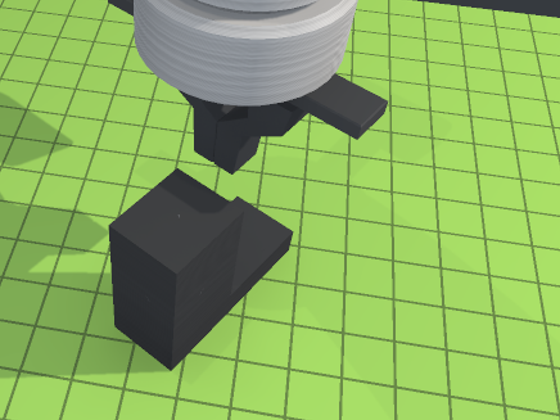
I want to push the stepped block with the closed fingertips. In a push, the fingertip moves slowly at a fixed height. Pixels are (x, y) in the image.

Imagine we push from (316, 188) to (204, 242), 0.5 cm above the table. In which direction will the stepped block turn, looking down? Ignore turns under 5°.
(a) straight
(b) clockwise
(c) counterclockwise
c

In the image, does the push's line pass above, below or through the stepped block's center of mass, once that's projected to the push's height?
Above it

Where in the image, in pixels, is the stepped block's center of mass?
(186, 268)

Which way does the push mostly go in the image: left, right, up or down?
left
